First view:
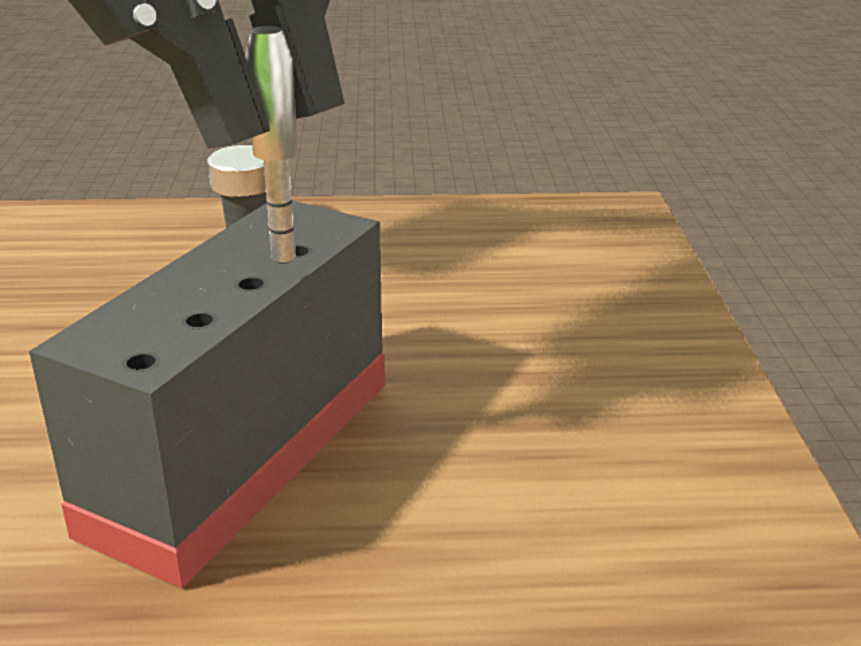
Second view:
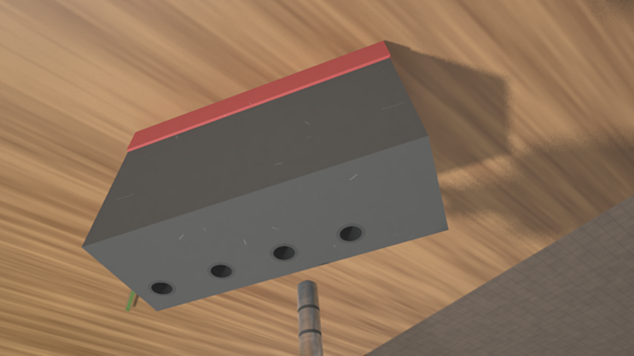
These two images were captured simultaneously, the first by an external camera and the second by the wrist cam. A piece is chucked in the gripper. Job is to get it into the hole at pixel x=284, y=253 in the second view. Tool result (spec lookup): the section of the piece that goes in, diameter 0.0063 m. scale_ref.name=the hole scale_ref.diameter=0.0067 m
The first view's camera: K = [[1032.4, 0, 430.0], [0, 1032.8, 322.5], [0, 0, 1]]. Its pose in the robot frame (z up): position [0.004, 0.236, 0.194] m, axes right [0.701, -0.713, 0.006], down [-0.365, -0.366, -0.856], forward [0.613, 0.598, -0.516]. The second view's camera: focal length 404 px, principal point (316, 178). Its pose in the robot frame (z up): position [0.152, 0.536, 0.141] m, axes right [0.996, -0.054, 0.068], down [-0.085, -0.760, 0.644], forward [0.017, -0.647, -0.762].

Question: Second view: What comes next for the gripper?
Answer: Move the piece 6.7 mm left and 6.4 mm toward the camera. Then guide it straight in.
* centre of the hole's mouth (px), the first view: (251, 283)
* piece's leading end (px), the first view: (283, 260)
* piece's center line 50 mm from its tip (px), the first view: (269, 73)
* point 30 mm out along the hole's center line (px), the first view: (241, 179)
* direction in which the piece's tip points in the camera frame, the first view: [-0.01, 0.86, 0.52]
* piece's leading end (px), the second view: (307, 284)
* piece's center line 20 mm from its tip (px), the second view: (310, 347)
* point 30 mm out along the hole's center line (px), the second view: (284, 346)
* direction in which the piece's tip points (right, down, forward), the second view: [-0.07, -0.64, 0.76]
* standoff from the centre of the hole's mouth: 7.4 mm
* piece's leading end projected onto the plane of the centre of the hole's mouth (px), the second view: (306, 264)
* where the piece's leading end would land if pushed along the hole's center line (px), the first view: (285, 284)
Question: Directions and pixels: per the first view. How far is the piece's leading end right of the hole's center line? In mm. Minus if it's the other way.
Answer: 9.0
